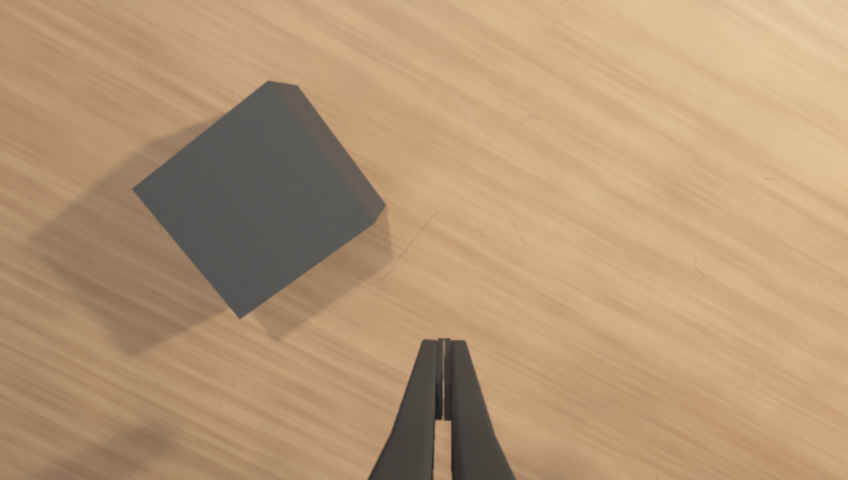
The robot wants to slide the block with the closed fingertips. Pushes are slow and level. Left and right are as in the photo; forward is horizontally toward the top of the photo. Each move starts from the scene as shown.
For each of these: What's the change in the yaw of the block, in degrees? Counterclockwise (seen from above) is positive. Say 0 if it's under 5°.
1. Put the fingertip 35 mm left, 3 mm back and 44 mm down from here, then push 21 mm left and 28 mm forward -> 0
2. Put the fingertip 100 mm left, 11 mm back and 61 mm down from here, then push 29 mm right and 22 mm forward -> 18
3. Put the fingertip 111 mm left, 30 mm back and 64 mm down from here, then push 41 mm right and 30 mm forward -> 17
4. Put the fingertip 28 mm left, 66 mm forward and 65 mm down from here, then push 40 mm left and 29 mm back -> 0
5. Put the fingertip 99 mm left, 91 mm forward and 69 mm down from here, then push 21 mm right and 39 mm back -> 0
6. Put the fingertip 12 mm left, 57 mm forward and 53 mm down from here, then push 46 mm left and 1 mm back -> 19
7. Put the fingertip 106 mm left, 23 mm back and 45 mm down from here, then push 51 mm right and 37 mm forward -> 35
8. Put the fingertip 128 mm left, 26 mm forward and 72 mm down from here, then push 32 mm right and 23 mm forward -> -25
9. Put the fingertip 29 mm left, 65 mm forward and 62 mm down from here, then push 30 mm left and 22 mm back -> 0
